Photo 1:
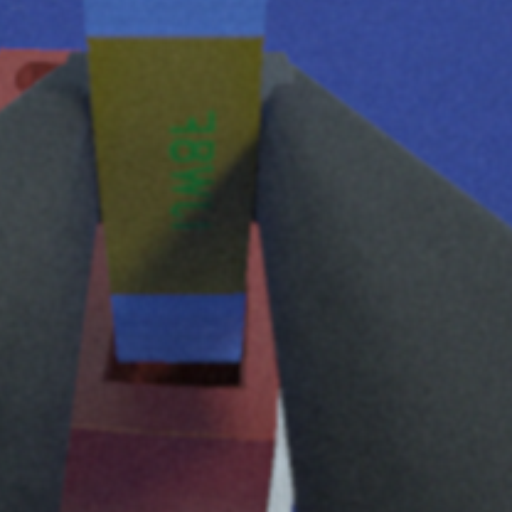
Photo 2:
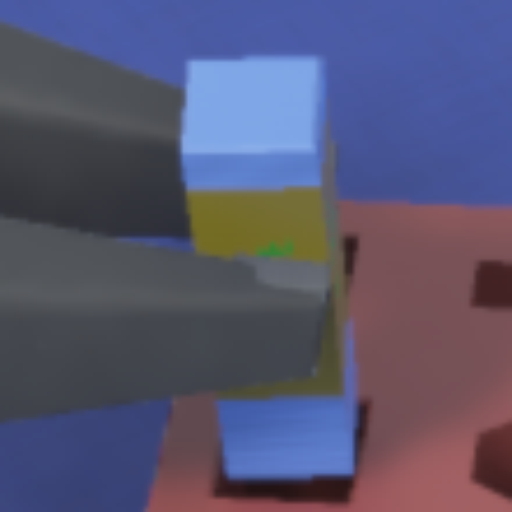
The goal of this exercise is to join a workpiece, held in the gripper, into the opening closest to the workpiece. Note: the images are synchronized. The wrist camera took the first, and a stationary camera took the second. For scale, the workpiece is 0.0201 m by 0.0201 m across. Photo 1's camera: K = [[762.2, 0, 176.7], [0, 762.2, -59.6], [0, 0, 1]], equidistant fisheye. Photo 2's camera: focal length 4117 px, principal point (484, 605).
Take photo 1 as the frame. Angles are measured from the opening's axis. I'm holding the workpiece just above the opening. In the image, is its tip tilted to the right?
No
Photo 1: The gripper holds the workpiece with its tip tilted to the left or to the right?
The tip is tilted to the left.
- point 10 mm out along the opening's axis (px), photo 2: (285, 404)
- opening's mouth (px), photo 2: (290, 447)
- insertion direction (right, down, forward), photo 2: [0.05, 0.67, 0.74]
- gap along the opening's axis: 4 mm
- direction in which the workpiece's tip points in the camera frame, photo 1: [0.01, 0.91, 0.42]
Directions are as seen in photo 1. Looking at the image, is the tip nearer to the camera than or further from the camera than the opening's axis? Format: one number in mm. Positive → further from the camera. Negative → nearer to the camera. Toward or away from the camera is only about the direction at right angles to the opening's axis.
+1
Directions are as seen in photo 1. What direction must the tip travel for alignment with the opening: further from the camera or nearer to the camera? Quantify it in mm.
1 mm nearer
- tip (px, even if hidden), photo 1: (179, 317)
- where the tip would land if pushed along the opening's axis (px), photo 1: (179, 328)
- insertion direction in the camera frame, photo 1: [0.04, 0.91, 0.42]
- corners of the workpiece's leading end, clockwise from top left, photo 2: (239, 392), (352, 389), (348, 474), (233, 477)
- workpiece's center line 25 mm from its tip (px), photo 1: (178, 221)
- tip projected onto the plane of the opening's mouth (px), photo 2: (295, 448)
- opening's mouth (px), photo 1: (179, 331)
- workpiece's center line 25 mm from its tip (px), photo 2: (280, 326)
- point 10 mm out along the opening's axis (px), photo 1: (177, 298)
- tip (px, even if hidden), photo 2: (293, 433)
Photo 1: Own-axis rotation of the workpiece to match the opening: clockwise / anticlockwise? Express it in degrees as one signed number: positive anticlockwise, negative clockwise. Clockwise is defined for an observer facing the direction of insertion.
-5
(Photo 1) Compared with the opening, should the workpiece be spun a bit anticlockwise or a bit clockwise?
clockwise
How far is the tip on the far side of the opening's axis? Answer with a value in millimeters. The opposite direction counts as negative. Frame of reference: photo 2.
0
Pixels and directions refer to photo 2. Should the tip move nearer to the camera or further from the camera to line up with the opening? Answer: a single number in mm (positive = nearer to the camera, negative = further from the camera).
0
